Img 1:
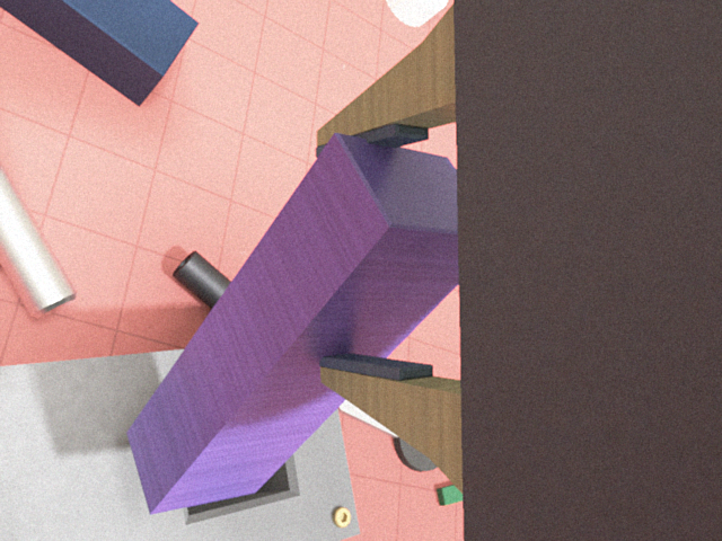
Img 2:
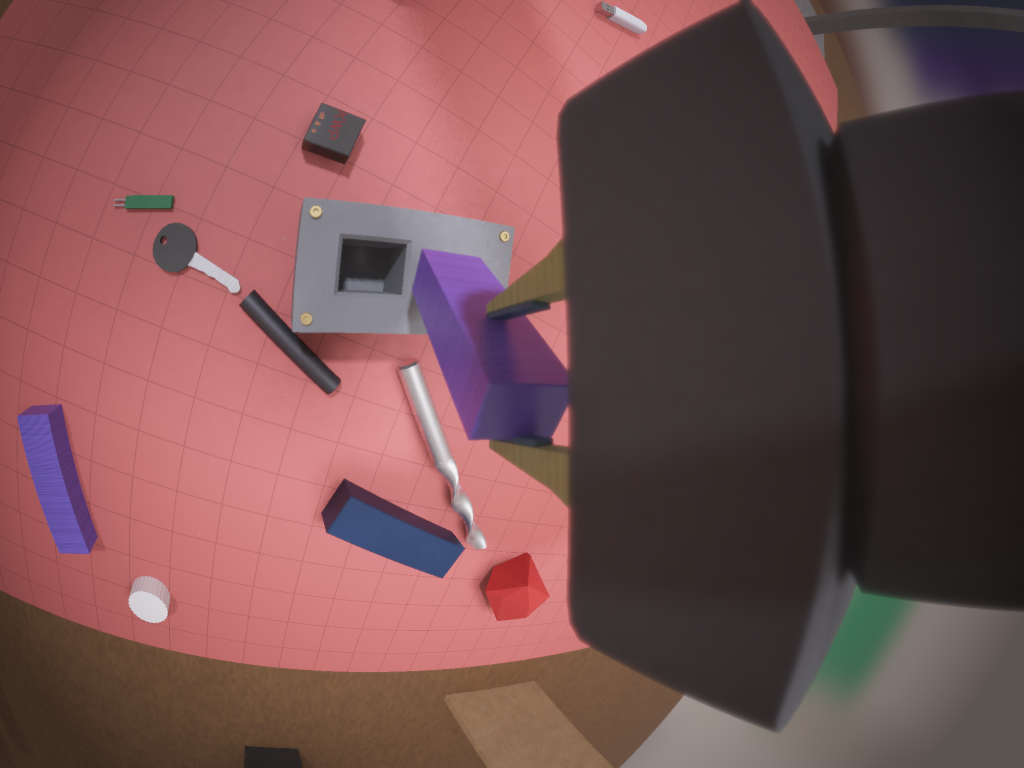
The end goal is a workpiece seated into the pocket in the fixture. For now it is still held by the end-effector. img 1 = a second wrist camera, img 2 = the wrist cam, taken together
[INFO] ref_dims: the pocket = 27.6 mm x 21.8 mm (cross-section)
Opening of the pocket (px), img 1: [238, 456]
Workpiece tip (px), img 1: [191, 464]
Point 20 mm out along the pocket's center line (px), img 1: [280, 448]
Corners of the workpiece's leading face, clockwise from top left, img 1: [125, 433], [227, 421], [254, 493], [149, 515]
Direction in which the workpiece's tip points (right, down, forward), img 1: [-0.54, 0.64, 0.55]
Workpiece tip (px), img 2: [445, 273]
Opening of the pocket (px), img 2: [373, 267]
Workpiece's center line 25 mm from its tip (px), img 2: [462, 303]
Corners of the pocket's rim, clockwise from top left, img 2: [343, 237], [408, 244], [403, 295], [338, 292]
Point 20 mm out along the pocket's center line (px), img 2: [385, 266]
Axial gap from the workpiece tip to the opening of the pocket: 23.6 mm
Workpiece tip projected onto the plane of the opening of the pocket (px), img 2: [424, 272]
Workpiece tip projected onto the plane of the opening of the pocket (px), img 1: [147, 471]

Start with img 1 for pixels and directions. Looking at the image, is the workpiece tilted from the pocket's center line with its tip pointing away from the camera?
No

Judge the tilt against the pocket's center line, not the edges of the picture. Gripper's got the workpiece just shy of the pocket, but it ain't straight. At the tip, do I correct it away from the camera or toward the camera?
Away

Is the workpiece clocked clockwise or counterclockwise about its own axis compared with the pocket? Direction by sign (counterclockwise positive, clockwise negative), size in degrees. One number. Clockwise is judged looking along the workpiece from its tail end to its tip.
-1

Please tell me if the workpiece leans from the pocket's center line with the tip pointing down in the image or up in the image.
Down

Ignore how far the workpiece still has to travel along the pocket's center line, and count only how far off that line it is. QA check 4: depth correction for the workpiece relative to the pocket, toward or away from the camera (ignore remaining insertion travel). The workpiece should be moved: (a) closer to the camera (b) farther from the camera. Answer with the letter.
b

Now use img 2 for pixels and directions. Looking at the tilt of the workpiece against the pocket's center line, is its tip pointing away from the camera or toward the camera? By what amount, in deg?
8° away
